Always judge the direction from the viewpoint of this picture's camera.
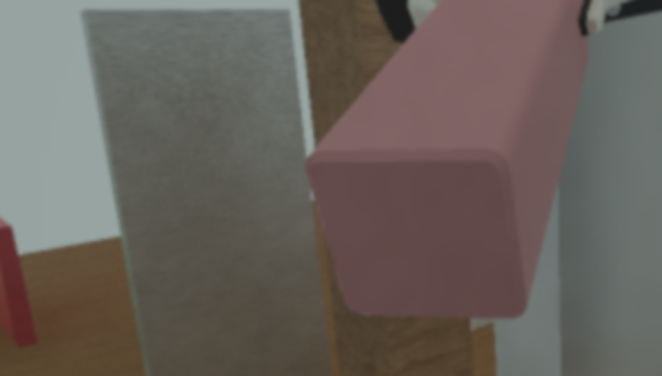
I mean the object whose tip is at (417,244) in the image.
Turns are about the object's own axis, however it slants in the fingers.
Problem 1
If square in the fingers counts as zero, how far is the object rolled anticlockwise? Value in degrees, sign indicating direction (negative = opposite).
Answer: -9
